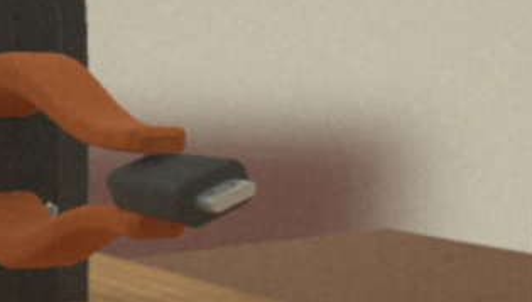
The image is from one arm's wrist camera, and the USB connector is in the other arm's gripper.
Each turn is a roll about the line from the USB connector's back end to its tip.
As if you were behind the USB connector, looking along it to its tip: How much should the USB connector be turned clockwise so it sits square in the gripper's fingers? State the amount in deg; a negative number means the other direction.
-23
